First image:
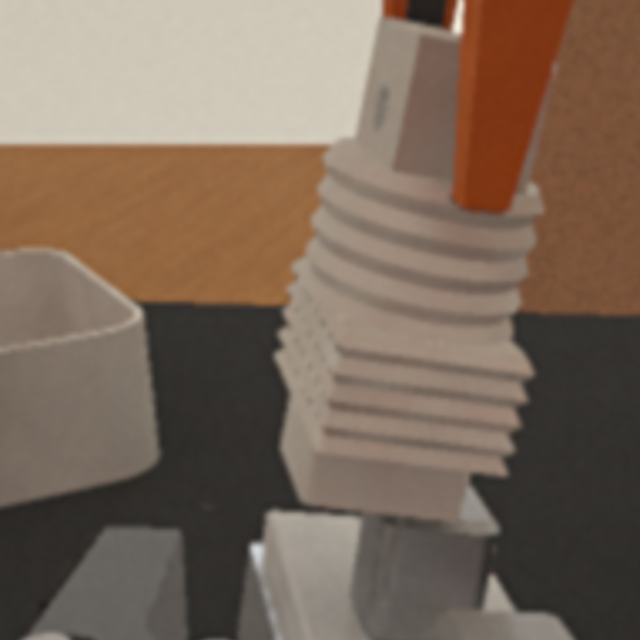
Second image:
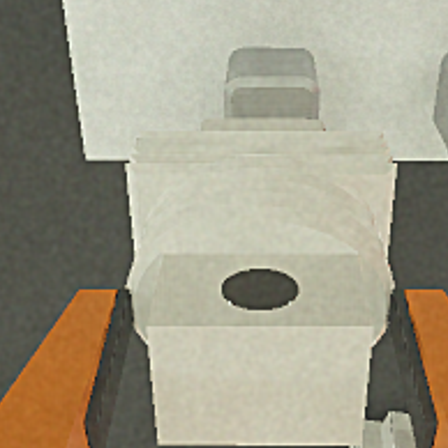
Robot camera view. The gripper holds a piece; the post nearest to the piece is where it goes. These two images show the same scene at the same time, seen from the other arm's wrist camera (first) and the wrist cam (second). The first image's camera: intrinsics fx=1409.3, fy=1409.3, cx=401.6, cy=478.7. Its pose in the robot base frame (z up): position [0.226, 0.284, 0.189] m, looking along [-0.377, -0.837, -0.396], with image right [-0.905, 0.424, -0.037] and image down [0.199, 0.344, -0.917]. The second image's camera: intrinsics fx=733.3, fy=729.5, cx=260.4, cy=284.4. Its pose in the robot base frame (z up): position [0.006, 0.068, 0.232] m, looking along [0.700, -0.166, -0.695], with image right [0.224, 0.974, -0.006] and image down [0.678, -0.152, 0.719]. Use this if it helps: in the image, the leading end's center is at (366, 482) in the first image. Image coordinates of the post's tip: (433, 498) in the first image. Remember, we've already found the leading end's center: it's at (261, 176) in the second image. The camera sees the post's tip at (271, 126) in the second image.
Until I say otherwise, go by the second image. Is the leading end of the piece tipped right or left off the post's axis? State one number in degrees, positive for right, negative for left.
-0.1

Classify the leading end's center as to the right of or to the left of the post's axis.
left

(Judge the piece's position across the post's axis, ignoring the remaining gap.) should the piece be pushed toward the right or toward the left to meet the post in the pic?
toward the right

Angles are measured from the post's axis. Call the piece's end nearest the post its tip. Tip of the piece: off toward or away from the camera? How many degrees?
Away, 2.9°

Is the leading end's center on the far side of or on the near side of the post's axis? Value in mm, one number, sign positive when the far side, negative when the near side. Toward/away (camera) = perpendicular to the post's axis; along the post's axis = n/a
13.9

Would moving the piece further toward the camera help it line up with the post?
Yes
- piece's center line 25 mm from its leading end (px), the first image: (392, 367)
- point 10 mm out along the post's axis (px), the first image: (442, 453)
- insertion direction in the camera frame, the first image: [-0.16, 0.92, 0.35]
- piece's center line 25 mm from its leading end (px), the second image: (261, 218)
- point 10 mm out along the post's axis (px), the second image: (271, 141)
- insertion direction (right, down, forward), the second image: [0.01, -0.56, 0.83]
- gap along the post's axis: 1.4 mm
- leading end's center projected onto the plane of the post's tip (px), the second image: (261, 174)
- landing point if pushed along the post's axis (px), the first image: (365, 489)
